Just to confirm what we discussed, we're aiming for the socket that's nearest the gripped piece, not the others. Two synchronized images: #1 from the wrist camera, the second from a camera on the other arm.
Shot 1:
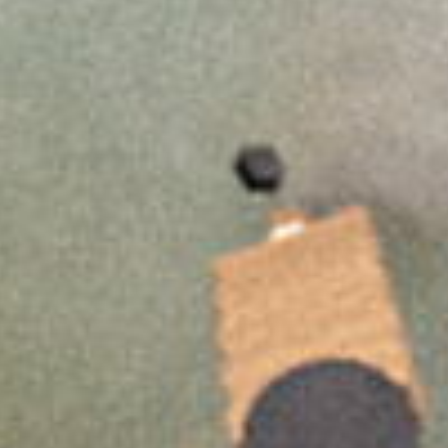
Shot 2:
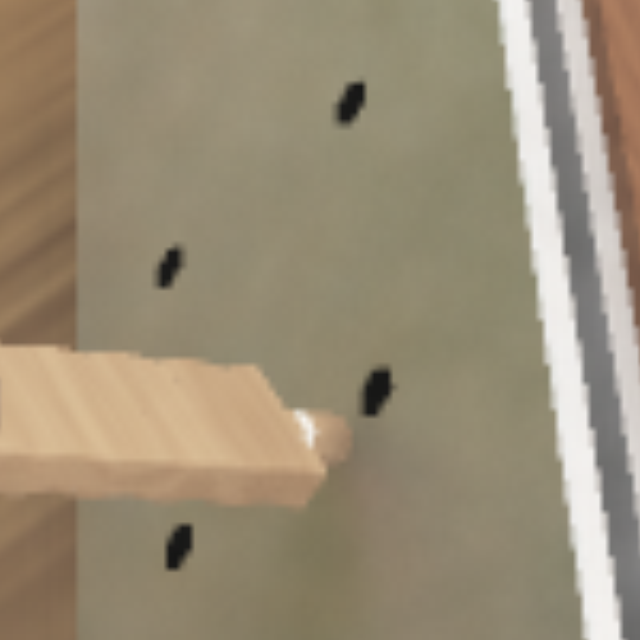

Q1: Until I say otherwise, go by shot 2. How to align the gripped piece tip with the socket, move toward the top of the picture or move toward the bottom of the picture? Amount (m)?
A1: 0.0049 m up

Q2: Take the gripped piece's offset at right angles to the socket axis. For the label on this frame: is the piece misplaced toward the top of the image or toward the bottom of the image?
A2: Bottom

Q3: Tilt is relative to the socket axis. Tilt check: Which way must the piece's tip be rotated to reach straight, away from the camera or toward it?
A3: The tip must be rotated 13° toward the camera.

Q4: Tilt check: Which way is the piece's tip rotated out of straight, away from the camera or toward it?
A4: The tip is rotated 13° away from the camera.

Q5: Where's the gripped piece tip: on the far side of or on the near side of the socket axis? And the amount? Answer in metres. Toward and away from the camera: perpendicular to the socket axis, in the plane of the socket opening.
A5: 0.0017 m to the far side

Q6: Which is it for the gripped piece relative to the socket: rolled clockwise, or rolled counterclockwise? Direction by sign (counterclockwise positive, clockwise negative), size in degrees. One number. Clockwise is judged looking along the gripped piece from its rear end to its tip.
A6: 18

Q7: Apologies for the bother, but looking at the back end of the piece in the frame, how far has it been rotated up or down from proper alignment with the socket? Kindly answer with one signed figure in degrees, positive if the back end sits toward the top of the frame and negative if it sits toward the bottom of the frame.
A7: -12°

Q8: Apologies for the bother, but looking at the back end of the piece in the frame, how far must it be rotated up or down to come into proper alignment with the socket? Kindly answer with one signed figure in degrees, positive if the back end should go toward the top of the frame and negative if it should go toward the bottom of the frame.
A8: +12°
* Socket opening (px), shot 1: (259, 169)
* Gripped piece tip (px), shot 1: (290, 229)
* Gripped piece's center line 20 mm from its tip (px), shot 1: (309, 328)
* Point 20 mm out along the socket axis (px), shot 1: (189, 269)
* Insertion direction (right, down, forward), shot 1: [0.18, -0.53, 0.83]
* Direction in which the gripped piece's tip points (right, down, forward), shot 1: [-0.13, -0.51, 0.85]
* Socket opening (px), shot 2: (376, 391)
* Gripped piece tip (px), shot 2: (336, 440)
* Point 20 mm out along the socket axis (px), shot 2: (171, 309)
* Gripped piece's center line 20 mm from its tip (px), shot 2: (146, 426)
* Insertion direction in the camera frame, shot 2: [0.80, 0.33, 0.50]
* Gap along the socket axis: 0.0007 m
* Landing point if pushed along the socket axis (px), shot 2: (343, 443)
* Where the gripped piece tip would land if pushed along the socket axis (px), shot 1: (292, 226)

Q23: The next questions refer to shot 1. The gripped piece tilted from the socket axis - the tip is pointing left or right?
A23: Left
